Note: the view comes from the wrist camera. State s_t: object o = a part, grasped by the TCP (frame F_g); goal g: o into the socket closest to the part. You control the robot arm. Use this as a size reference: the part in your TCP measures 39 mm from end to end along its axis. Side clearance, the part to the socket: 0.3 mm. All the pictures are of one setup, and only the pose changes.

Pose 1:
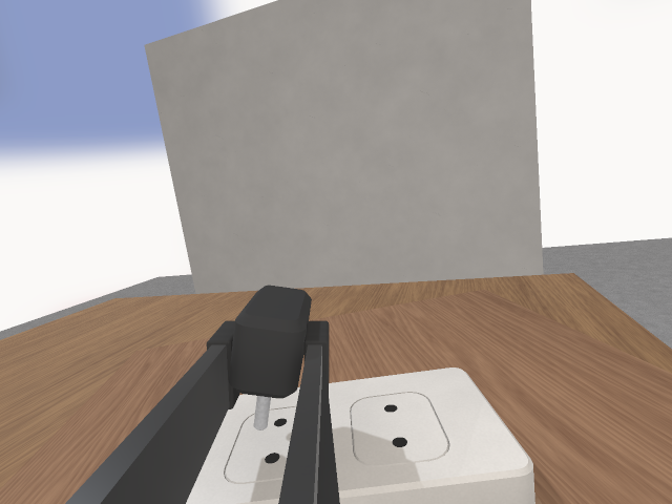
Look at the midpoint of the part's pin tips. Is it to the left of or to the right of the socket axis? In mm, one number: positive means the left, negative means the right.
+1.9

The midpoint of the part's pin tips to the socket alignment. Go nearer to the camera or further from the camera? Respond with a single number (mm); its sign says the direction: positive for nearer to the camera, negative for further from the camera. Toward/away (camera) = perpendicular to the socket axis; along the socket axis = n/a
-0.9

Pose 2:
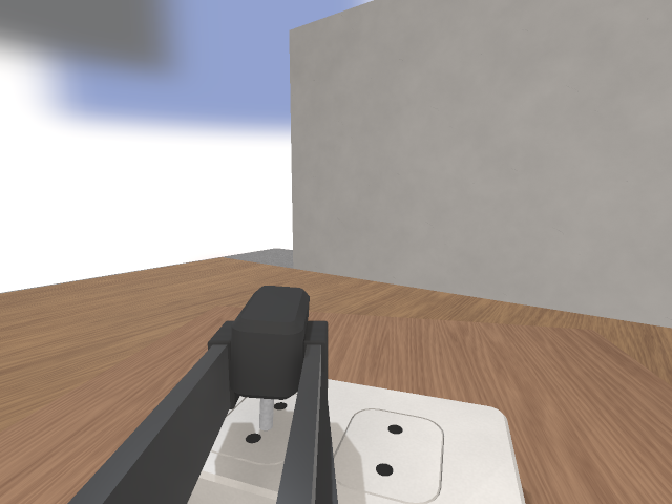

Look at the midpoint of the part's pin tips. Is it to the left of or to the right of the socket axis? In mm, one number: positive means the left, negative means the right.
-1.1

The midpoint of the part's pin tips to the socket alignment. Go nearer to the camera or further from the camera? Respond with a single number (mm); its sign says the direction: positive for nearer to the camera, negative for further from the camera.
+1.9

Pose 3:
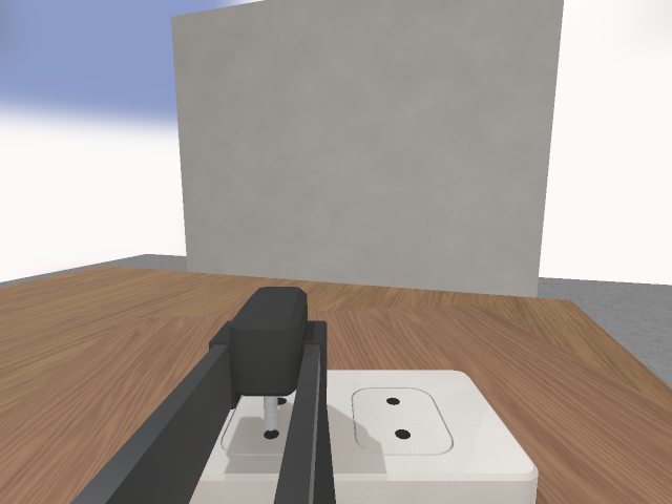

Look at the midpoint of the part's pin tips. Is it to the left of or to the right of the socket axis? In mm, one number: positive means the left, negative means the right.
0.0

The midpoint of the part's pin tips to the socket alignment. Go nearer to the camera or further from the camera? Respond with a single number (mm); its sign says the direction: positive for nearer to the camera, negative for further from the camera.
0.0

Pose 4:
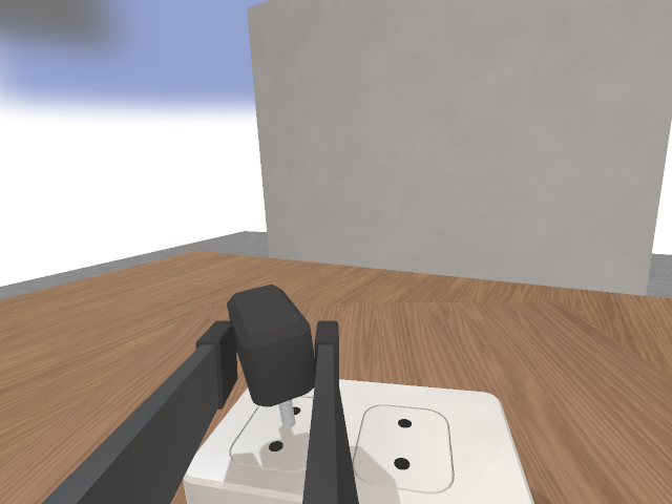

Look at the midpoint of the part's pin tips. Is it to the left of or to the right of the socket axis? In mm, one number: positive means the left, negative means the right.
+0.7

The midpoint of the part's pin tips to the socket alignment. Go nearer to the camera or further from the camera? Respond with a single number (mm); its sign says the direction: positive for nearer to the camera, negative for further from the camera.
-1.8

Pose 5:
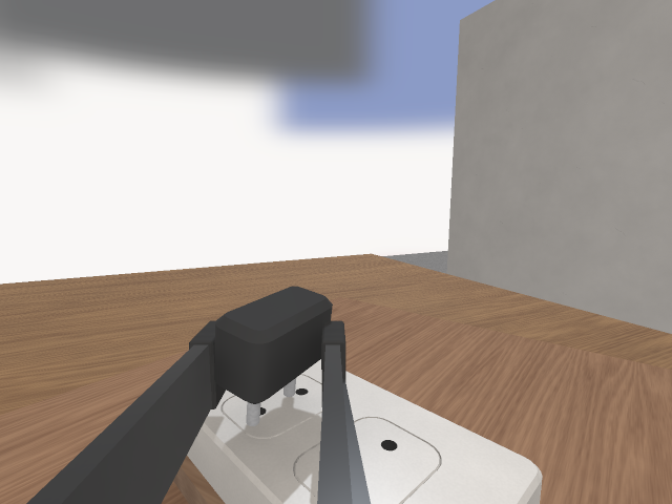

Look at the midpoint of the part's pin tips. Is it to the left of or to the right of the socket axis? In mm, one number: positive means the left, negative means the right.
+3.4

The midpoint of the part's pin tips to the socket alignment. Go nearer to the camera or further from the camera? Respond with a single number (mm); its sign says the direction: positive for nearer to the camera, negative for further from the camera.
-5.0

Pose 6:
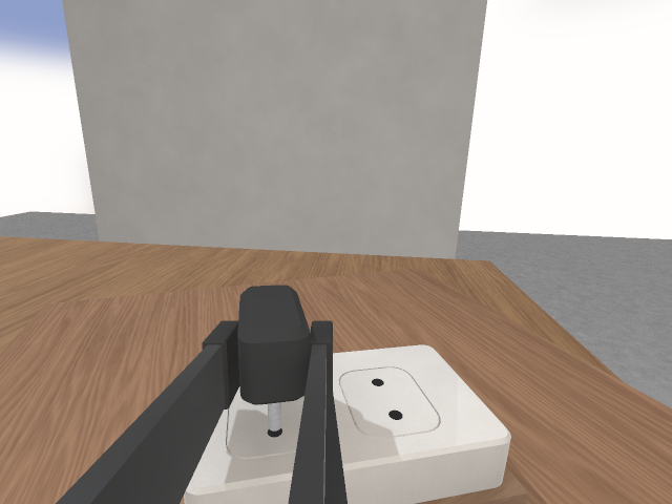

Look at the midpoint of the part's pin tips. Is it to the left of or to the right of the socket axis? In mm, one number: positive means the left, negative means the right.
0.0

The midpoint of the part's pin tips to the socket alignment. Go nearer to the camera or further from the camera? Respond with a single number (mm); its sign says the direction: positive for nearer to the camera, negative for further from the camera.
+0.2

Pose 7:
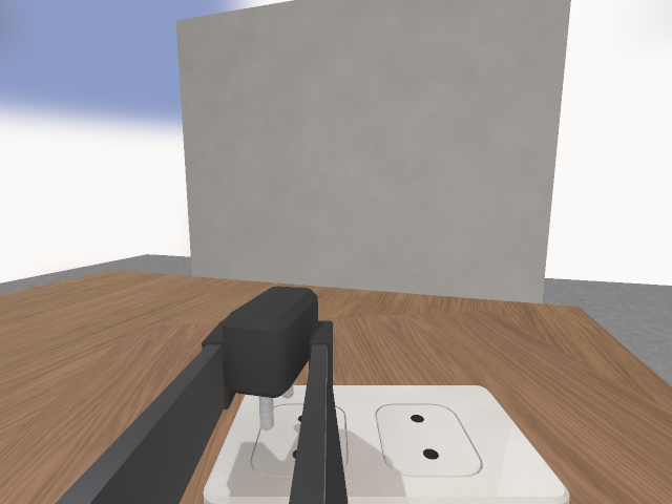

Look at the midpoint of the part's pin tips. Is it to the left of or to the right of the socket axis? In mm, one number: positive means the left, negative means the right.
+8.2

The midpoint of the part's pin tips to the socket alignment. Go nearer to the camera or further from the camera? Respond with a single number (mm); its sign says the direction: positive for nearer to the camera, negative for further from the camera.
+1.7

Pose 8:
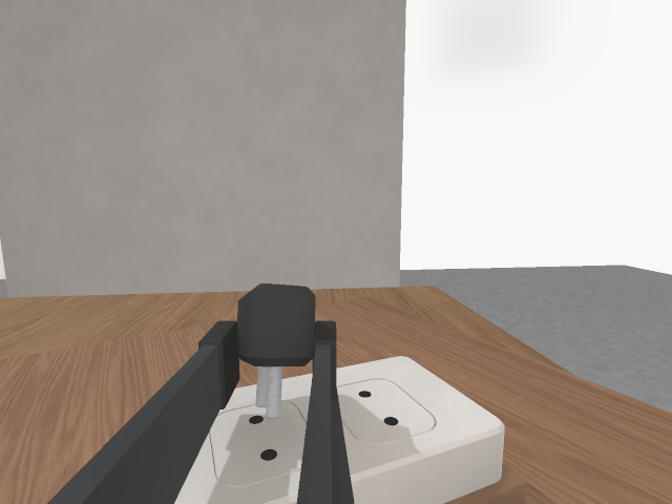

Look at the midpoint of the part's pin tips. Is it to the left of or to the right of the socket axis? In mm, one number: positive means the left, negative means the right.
-1.8

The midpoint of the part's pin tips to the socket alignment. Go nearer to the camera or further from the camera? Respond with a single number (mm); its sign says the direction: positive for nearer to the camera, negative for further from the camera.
+2.7
